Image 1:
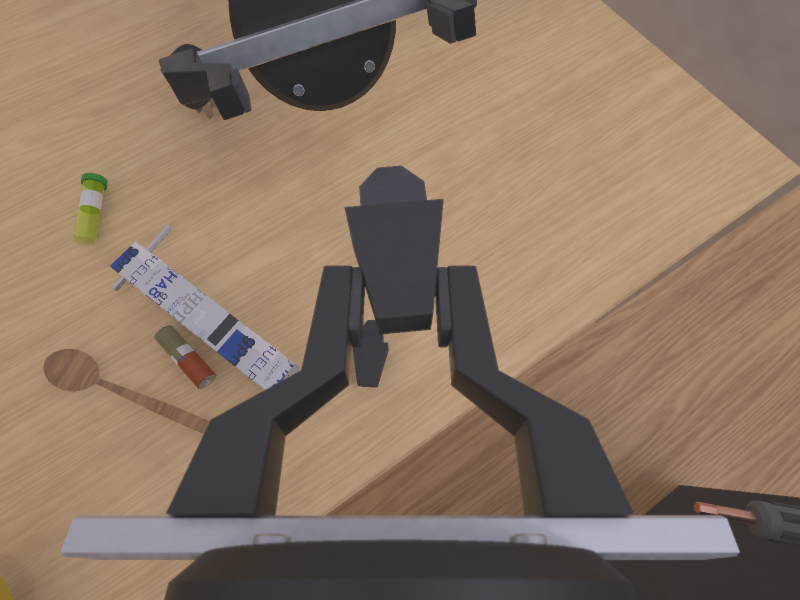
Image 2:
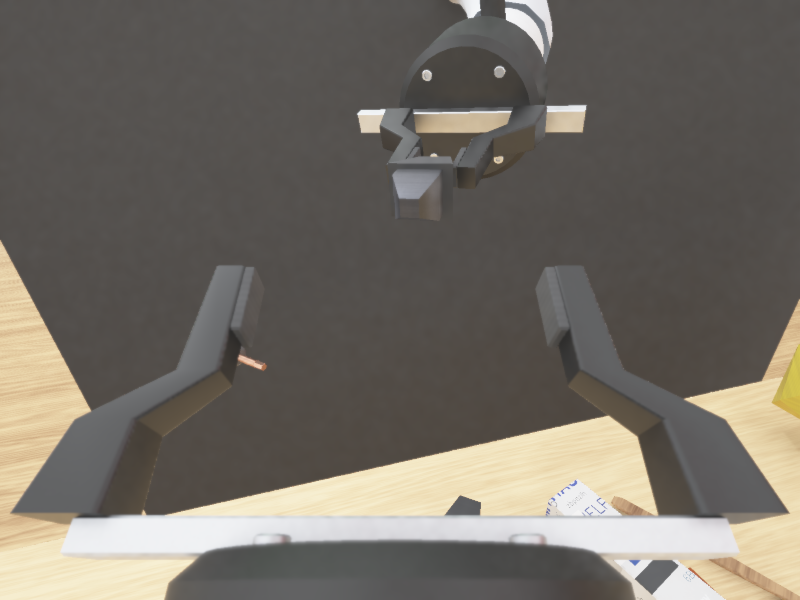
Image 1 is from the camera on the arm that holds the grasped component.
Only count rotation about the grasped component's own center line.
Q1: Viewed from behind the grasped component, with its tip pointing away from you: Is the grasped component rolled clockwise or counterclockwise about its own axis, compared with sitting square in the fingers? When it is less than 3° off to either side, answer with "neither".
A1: neither

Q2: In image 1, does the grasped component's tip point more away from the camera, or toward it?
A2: Away
